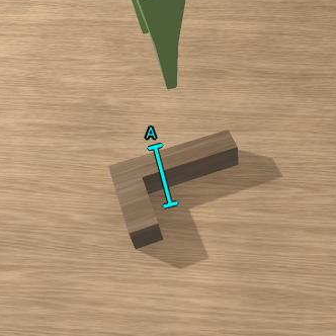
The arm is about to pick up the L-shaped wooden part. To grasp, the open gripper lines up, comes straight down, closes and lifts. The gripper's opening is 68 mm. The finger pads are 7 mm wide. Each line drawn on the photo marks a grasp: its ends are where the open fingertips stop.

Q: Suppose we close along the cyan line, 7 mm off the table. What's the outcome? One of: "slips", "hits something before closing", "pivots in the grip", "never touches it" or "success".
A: success
